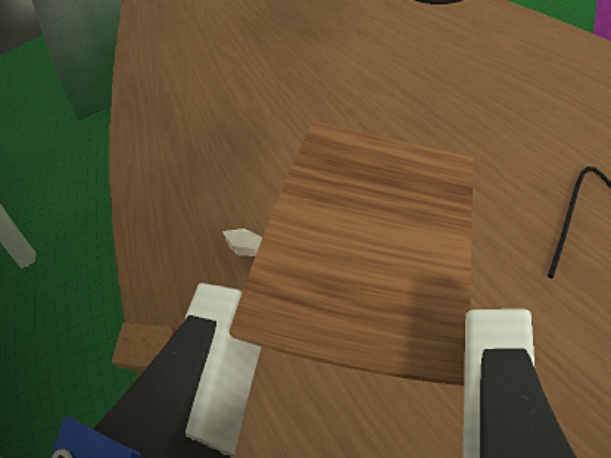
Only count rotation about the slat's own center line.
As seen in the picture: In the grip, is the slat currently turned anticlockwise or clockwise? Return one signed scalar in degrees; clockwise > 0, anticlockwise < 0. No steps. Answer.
+17.0
